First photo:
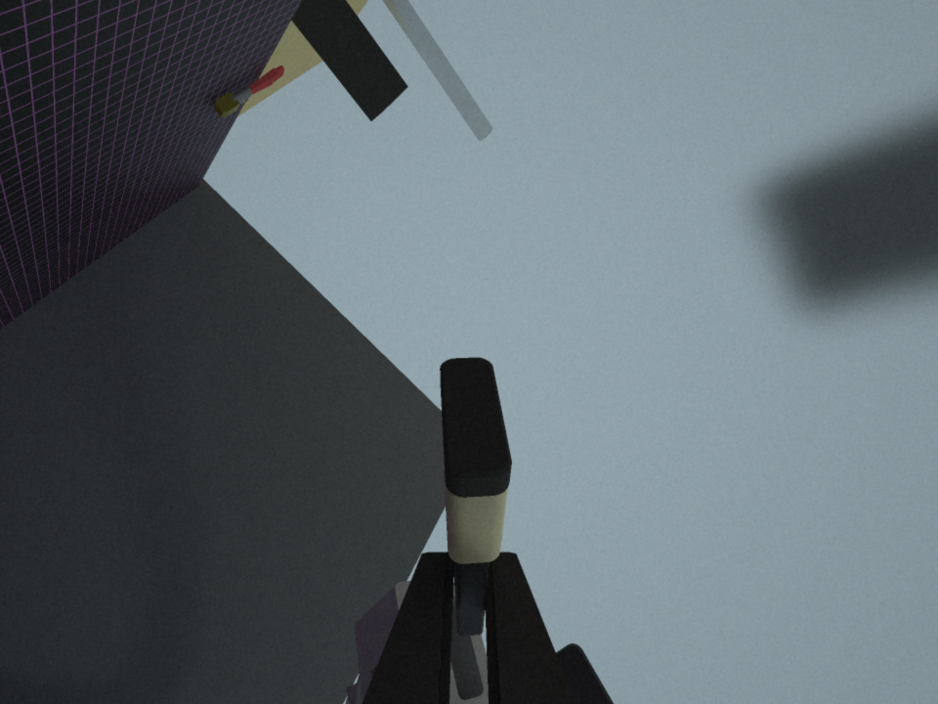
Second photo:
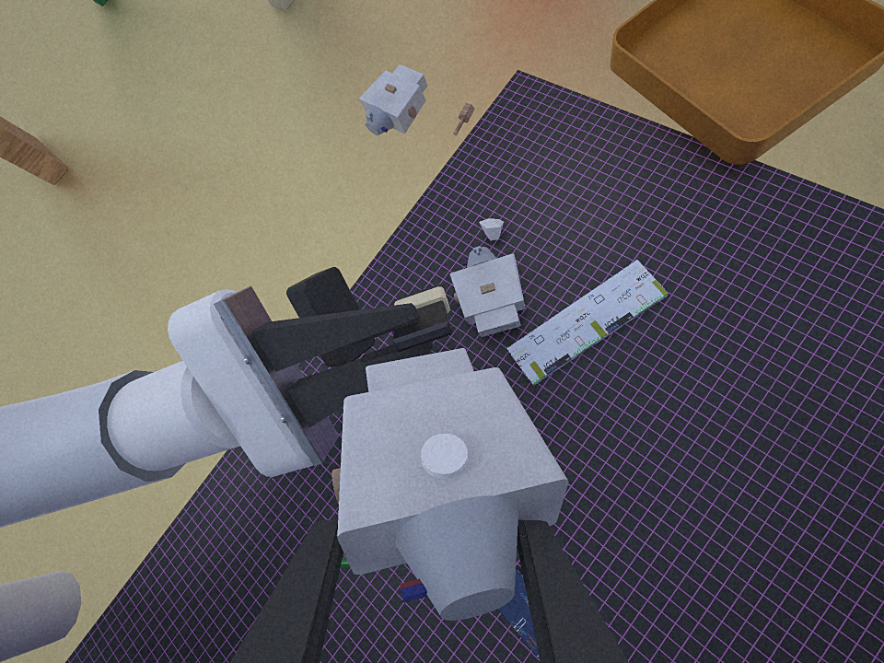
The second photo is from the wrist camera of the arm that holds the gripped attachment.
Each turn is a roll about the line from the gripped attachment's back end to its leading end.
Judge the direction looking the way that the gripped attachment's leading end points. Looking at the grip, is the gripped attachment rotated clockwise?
no
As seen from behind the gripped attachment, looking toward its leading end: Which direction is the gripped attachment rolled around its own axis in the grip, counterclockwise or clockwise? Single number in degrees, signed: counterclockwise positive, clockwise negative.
3
